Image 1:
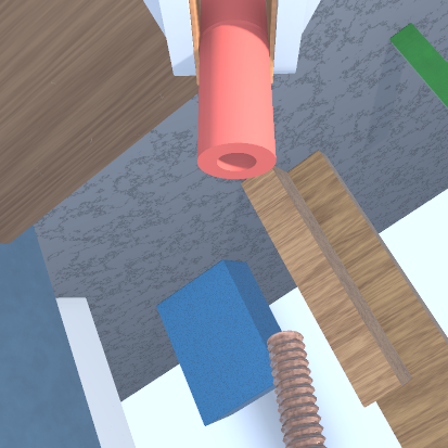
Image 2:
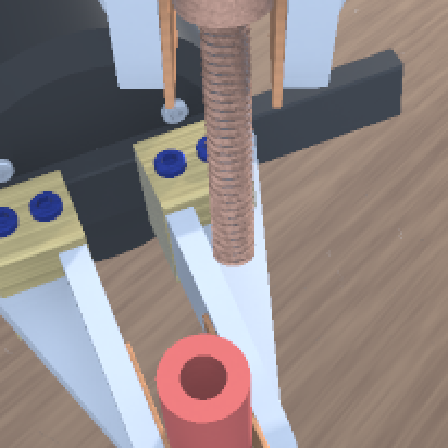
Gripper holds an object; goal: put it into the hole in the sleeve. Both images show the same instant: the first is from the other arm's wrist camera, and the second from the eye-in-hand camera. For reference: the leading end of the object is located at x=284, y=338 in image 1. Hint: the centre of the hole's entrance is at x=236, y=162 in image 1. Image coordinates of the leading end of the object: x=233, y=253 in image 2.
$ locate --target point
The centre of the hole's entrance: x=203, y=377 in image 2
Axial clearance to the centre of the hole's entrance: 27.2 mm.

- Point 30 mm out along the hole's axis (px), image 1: x=241, y=364
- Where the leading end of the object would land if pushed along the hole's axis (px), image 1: x=273, y=156
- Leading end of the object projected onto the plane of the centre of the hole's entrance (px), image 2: x=238, y=351
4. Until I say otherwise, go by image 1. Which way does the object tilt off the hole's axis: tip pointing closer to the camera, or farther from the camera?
Farther
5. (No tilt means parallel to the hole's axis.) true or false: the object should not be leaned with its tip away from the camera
true
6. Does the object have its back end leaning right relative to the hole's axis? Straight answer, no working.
Yes
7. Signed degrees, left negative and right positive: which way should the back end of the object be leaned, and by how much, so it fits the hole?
-7°
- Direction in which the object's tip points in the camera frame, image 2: [0.05, 0.75, 0.66]
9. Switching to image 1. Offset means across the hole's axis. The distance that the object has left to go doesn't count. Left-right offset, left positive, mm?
-5.9 mm
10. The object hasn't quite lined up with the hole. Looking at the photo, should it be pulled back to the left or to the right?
It should be pulled back to the left.
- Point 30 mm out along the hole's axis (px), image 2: x=190, y=271
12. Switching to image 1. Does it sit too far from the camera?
No.
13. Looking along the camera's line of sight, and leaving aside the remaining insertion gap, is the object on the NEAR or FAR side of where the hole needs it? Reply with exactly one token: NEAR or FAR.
NEAR
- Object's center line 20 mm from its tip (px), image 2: x=228, y=111
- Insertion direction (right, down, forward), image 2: [0.05, 0.53, 0.85]
